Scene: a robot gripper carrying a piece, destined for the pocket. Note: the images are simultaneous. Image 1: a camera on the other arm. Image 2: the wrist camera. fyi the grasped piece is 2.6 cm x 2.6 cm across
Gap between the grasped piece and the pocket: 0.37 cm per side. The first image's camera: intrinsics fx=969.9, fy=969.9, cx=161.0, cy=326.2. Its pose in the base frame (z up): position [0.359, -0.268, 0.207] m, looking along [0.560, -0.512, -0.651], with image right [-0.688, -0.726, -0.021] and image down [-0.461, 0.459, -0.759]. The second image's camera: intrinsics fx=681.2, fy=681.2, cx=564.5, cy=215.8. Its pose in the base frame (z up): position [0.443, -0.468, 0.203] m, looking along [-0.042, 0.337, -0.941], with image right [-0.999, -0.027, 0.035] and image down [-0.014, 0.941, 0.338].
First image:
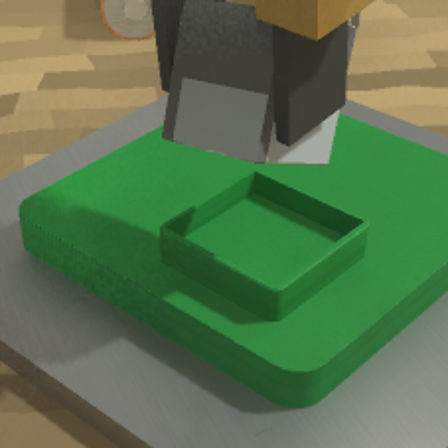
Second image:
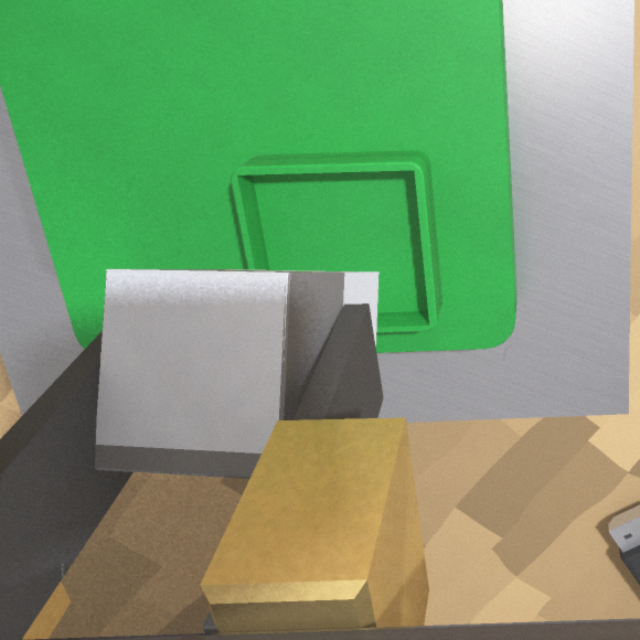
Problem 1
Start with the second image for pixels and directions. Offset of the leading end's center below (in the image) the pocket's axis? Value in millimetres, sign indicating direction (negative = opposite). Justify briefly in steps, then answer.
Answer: Leading end at (304, 346), pocket at (337, 253)
Gap along the axis ≈ 22.5 mm
Pushed straight in, it lands at (340, 289)
Its miss has a component of 35.7 px toward the bottom of the picture
Scale that way ≈ 4.59 px/mm
Offset = 35.7 / 4.59 = 7.8 mm
So: 7.8

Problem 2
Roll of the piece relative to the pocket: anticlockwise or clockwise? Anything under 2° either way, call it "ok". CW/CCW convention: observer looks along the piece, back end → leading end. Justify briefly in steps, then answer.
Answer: Across its leading end, its midline runs from (300, 421) to (307, 273)
Matched to the pocket, that would run from (301, 421) to (306, 273)
So it's rolled about 1° clockwise
So: ok

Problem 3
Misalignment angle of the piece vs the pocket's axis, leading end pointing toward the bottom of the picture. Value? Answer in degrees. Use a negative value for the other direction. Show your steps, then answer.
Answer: Leading end at (304, 346)
20 mm back along its center line: (233, 362)
If it were straight, that would be at (258, 419)
The difference has a component of 49.7 px toward the top of the picture
At about 6.08 px/mm, that's 49.7 / 6.08 = 8.2 mm
Its back end leans asin(8.2 / 20) = 24° that way, so its leading end points toward the bottom of the picture
So: 24

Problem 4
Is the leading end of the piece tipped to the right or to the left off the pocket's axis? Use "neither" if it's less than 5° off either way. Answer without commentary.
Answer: Right
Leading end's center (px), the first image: (245, 152)
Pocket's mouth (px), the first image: (264, 224)
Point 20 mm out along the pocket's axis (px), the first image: (268, 149)
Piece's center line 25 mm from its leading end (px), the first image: (267, 33)
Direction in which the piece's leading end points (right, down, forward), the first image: [-0.16, 0.95, 0.28]
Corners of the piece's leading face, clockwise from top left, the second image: (239, 271), (377, 274), (371, 425), (231, 418)
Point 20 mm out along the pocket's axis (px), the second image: (305, 299)
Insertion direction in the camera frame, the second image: [-0.03, -0.34, 0.94]
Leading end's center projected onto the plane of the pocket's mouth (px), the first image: (241, 237)

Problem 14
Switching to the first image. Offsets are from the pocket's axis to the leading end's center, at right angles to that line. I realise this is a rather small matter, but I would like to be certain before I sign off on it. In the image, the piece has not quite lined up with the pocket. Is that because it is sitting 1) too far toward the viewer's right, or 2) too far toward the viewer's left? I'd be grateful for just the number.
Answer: 2

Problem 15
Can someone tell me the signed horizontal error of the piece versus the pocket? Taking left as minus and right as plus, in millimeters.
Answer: -5.2 mm
